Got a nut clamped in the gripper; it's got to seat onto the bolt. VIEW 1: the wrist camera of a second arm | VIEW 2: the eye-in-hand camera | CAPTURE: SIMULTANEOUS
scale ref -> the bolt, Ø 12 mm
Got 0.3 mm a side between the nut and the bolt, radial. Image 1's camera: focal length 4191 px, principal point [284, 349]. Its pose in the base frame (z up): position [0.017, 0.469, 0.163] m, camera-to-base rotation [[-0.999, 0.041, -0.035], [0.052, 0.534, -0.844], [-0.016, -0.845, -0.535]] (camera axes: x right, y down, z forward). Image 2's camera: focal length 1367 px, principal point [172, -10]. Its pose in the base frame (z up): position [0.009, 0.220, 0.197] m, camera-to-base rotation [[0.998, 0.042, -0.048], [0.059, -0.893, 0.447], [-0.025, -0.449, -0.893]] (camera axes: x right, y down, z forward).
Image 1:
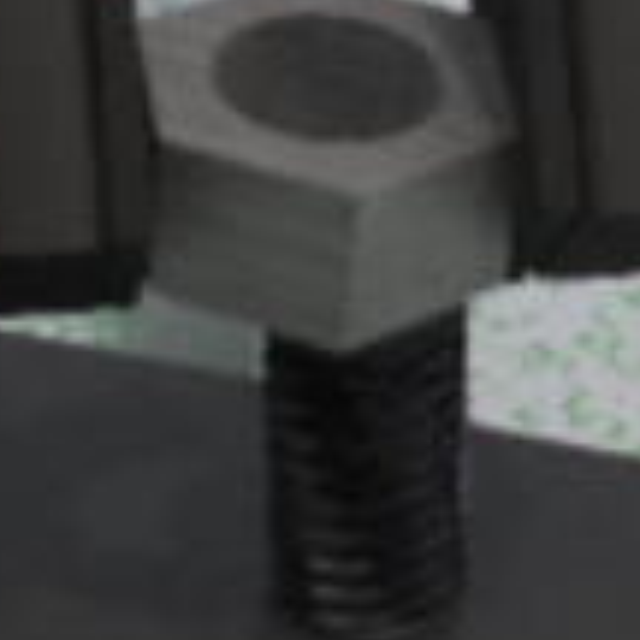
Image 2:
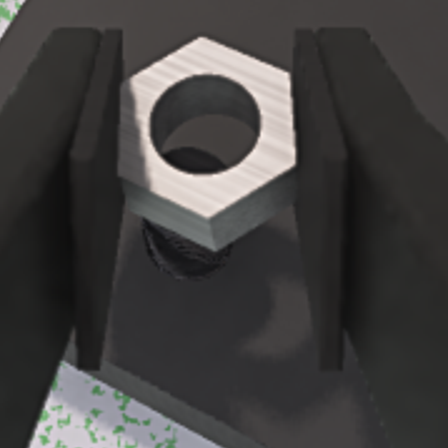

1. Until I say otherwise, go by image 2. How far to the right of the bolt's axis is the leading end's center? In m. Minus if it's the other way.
0.003
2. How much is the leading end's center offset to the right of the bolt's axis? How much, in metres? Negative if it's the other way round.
0.003
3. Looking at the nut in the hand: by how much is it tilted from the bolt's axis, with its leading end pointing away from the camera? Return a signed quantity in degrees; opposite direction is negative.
-5
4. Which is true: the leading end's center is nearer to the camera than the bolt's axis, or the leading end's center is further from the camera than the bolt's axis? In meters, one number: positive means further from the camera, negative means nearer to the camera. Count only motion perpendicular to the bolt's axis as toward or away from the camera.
0.002
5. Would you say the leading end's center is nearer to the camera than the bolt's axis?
no
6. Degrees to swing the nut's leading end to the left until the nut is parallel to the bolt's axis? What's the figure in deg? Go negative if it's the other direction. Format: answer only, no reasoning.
5
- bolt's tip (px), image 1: [364, 297]
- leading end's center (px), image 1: [312, 233]
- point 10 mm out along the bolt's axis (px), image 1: [363, 140]
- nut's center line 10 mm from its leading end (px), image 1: [327, 79]
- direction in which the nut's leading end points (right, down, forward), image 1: [-0.08, 0.80, 0.60]
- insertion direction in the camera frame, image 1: [0.02, 0.84, 0.53]
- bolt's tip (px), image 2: [186, 191]
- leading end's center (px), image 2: [212, 162]
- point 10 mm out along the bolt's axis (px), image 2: [185, 163]
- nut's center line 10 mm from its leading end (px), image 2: [204, 124]
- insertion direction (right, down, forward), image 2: [0.02, 0.45, 0.89]
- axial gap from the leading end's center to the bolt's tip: 0.005 m
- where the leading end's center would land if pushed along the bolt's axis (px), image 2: [212, 177]
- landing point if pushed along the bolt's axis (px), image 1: [313, 317]
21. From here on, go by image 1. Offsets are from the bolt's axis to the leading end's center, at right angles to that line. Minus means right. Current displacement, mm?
3 mm
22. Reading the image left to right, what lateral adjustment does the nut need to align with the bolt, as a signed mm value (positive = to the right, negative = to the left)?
+3 mm
